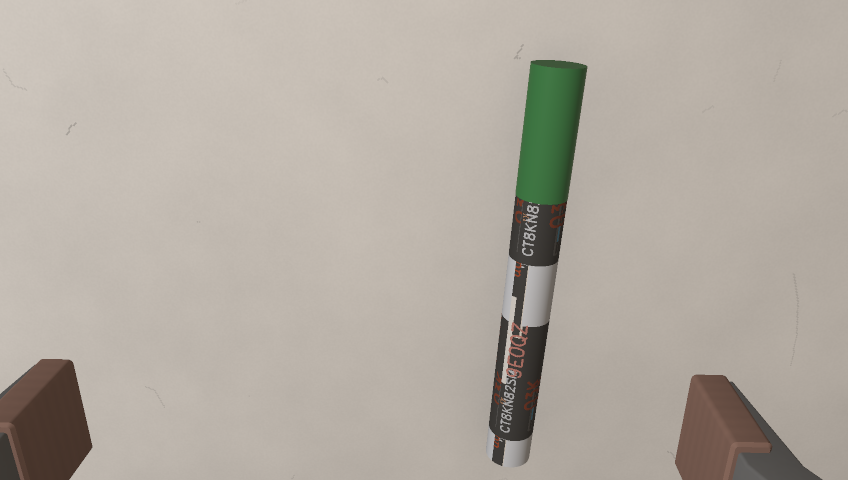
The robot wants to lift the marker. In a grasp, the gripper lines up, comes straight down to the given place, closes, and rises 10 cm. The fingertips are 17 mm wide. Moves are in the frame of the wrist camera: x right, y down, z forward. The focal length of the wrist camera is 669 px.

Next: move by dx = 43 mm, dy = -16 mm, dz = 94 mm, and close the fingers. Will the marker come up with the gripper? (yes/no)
no
